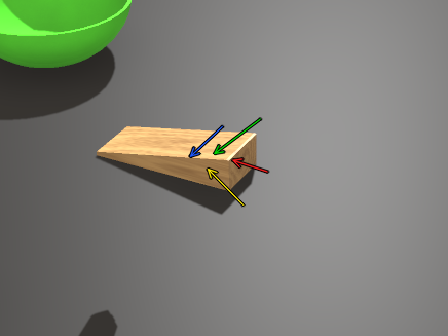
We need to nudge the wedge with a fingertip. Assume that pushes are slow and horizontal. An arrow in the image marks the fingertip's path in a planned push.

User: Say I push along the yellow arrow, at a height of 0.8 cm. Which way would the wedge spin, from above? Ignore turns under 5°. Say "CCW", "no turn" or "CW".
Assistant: CCW
